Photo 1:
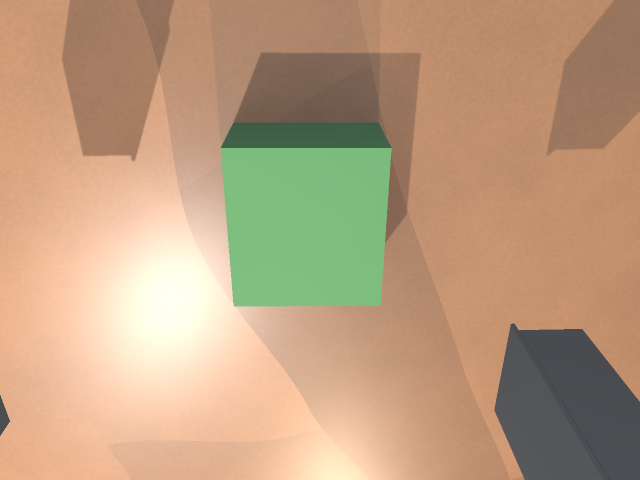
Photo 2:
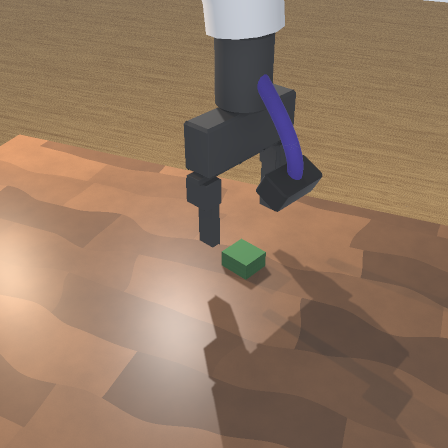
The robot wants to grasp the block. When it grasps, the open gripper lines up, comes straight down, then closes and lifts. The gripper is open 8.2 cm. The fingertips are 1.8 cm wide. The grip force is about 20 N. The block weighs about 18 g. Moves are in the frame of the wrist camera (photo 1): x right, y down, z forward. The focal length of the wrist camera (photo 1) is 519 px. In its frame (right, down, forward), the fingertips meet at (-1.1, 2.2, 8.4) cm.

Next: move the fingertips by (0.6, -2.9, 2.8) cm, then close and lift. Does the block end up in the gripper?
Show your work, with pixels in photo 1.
Open fingertips: (105, 211) and (485, 205)
Their height above the table: 0.6 cm
Way in: clear.
The fingers overlap it by 1.2 cm from their tips.
Width at the pads: 3.0 cm
Once gripped, the pads press on it head-on.
Weight: about 18 g
Center of mass: (306, 213), 0.0 cm horizontally from the middle of where it's gripped
The pads can hold that.
Answer: Yes

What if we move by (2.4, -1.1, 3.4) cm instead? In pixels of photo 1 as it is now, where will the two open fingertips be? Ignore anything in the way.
(195, 290) and (554, 284)
